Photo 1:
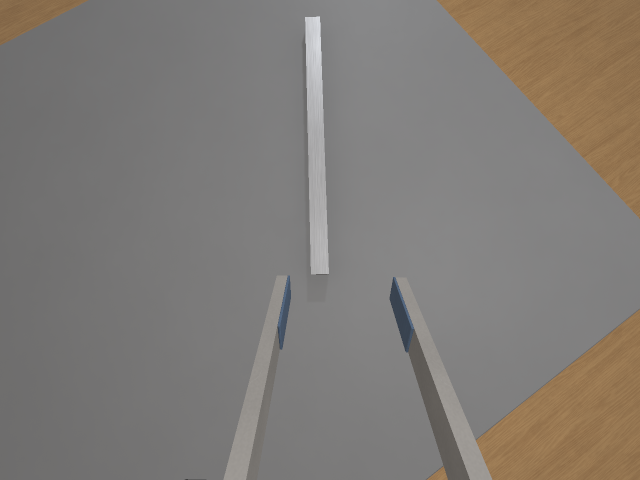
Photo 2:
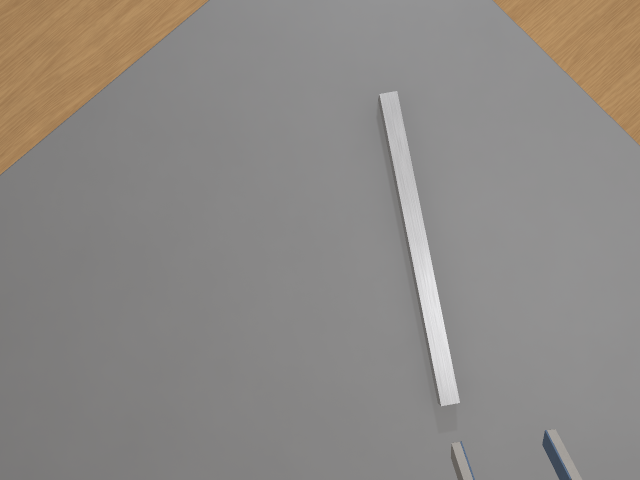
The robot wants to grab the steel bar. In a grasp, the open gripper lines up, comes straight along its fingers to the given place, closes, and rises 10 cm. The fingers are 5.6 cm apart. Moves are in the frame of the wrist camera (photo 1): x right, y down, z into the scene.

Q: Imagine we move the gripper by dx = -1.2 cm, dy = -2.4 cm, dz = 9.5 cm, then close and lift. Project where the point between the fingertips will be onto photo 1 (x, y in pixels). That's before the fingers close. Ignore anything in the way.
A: [319, 242]

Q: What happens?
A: It swings in the fingers, since they grip too far from its center of mass.
